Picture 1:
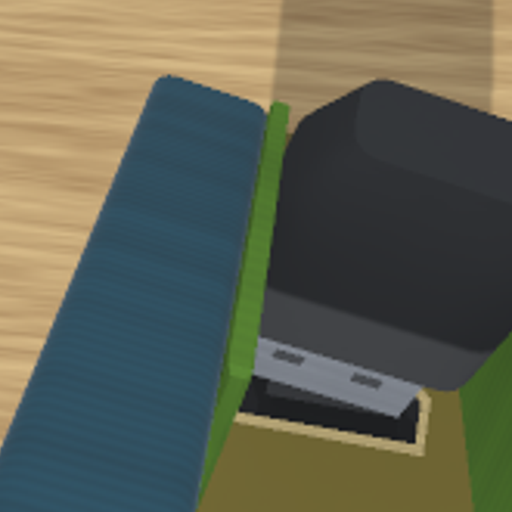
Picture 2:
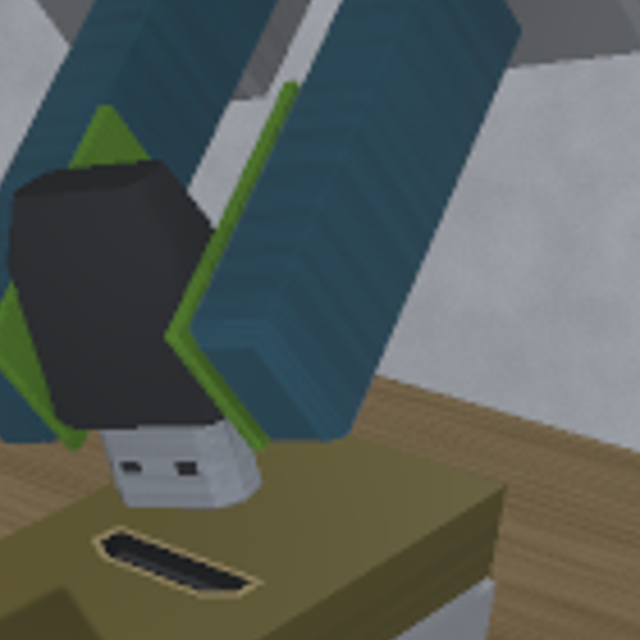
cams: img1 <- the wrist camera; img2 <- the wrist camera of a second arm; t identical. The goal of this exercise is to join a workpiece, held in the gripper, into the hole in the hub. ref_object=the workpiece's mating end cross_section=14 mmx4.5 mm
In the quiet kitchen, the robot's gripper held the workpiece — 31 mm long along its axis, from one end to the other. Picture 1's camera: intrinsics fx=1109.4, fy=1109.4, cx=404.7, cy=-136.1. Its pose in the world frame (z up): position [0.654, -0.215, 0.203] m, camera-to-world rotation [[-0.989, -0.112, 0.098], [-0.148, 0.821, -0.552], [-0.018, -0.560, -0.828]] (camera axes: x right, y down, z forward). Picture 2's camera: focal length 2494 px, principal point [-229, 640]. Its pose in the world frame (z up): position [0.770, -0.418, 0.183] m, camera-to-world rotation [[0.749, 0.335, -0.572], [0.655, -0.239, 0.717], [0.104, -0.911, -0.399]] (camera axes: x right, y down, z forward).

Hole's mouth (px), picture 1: [332, 394]
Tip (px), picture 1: [316, 364]
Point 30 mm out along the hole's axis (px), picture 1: [308, 255]
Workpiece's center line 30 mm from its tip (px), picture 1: [458, 153]
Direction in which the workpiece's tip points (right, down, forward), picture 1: [-0.34, 0.71, 0.62]
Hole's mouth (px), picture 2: [169, 565]
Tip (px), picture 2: [185, 497]
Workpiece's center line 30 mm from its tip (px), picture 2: [90, 188]
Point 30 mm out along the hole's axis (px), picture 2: [204, 253]
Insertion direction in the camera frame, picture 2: [-0.03, 0.88, 0.48]
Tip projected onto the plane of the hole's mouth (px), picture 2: [177, 568]
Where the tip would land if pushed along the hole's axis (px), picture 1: [321, 391]
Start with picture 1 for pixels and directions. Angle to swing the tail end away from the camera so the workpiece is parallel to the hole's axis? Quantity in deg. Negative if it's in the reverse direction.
-3
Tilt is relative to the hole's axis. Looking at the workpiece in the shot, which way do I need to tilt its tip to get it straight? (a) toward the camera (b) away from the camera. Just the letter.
b
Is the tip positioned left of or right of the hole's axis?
Left
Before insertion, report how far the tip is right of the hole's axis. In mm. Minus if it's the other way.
-1
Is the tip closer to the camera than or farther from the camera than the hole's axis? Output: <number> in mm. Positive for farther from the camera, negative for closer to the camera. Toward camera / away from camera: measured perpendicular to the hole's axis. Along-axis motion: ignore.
0
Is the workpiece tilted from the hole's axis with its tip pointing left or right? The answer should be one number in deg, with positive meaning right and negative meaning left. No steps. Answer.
-21
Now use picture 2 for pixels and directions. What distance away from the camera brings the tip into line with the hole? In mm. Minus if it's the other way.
1
